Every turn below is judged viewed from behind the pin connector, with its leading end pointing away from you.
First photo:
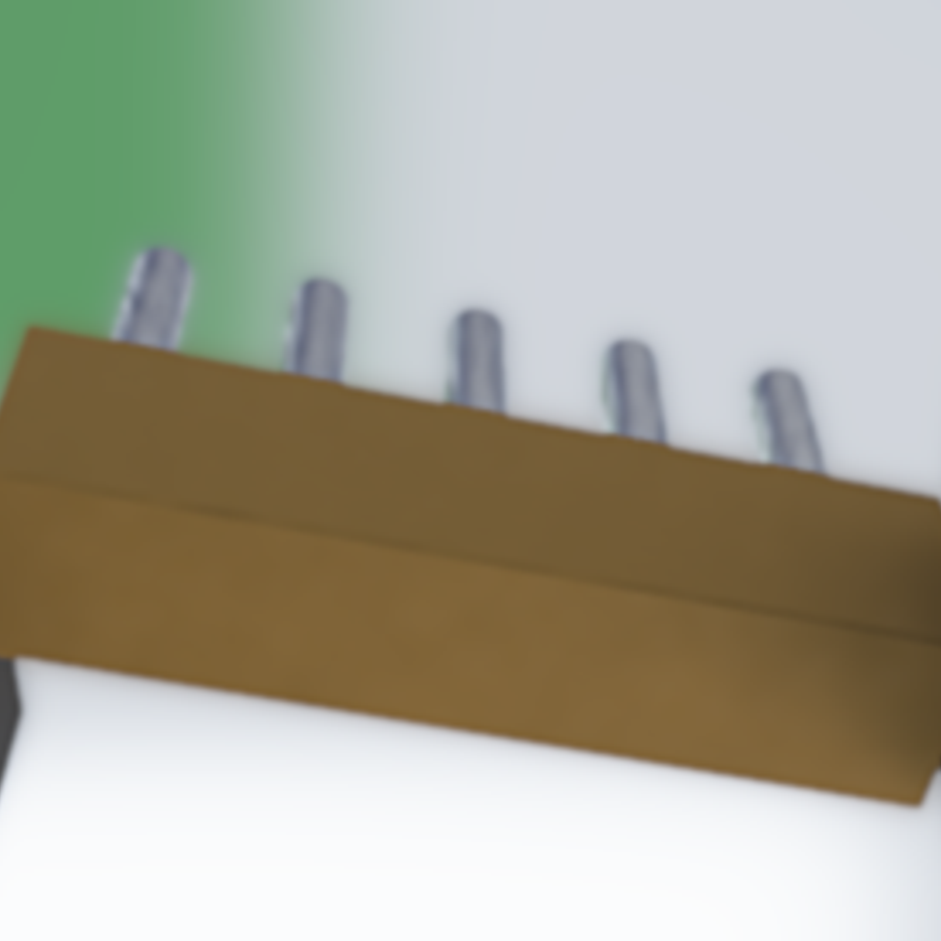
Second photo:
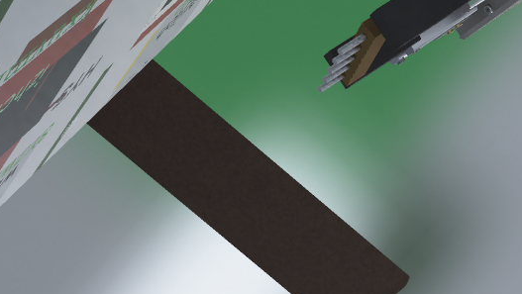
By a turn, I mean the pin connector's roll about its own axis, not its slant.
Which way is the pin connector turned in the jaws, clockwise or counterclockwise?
clockwise
